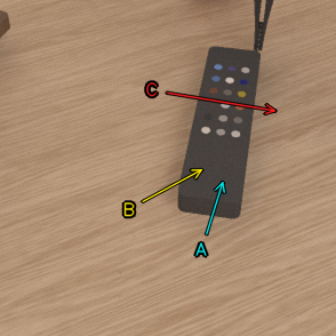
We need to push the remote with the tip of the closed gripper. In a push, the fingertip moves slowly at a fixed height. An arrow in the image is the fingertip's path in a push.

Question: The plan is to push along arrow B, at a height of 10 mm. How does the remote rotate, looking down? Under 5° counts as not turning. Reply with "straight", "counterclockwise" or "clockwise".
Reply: counterclockwise

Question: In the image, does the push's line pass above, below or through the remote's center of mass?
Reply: Below it

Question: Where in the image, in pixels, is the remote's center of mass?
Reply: [223, 123]
